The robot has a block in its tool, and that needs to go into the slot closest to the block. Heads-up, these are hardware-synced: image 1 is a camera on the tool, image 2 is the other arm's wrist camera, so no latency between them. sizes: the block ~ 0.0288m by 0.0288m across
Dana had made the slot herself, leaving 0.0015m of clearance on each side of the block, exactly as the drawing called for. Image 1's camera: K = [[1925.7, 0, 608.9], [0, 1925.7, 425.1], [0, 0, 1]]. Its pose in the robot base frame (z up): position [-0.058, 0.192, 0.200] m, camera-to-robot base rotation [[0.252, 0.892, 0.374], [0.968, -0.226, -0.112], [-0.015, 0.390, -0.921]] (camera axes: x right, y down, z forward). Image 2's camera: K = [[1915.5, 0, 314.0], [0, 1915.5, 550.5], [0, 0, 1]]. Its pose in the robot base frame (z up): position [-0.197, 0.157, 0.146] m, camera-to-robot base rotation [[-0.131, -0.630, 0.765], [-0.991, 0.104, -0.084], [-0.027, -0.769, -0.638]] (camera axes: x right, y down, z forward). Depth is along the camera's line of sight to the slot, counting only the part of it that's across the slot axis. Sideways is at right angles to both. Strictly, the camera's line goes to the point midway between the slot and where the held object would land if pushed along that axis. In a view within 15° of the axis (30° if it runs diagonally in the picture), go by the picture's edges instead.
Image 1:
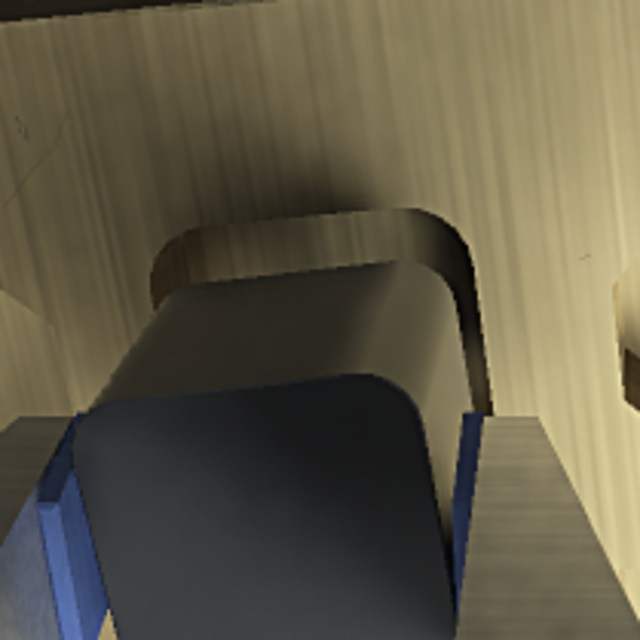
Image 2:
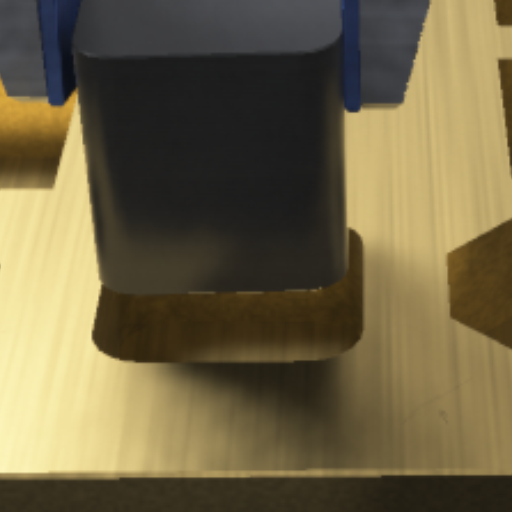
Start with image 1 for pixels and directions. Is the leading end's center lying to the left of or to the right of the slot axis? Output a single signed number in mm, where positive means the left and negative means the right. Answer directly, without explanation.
-1
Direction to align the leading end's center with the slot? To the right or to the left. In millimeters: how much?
Left, 1 mm
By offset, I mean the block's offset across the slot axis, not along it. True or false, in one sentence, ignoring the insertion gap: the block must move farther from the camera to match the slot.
False, it must not move farther from the camera.
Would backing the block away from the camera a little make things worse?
Yes
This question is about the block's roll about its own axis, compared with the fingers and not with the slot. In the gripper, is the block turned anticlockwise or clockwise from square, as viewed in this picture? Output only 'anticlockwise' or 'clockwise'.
anticlockwise
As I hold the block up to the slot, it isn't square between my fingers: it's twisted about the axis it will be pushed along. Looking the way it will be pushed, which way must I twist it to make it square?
Clockwise
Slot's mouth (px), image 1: (327, 370)
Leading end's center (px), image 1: (322, 413)
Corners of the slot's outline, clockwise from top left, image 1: (137, 232), (464, 201), (506, 501), (199, 528)
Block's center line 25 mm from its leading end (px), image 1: (277, 527)
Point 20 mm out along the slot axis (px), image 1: (293, 452)
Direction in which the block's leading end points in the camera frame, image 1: [0.02, -0.39, 0.92]
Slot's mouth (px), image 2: (231, 287)
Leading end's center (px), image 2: (225, 229)
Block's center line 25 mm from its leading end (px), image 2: (213, 31)
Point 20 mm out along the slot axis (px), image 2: (222, 137)
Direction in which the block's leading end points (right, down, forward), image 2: [0.03, 0.77, 0.64]
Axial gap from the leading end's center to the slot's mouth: 7 mm
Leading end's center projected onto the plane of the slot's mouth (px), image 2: (229, 280)
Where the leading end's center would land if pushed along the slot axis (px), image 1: (333, 385)
